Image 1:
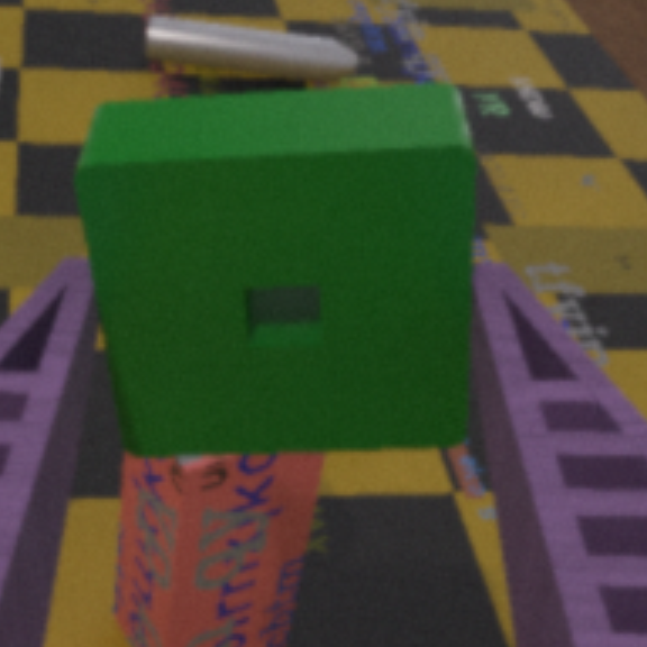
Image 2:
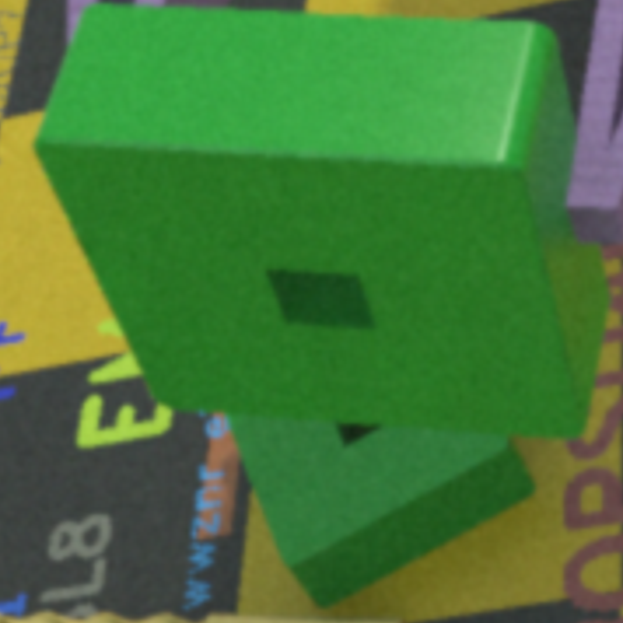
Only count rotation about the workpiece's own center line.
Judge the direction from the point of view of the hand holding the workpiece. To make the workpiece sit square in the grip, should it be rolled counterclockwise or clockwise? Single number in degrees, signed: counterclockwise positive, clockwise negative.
-4.0

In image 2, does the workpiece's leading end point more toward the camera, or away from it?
toward

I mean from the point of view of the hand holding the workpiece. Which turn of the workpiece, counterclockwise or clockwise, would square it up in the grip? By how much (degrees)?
4.0° clockwise
